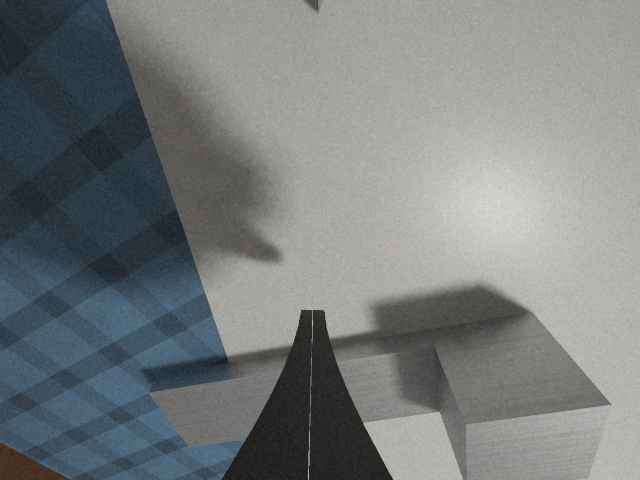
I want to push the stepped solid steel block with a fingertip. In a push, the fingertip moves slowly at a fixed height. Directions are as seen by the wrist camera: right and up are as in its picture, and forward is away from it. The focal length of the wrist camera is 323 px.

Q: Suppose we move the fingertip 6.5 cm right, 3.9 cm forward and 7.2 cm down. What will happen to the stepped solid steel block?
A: It slides along with almost no turn.

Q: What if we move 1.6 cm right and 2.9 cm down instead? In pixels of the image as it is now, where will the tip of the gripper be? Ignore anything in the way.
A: (363, 406)

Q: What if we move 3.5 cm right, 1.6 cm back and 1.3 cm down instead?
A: (445, 380)
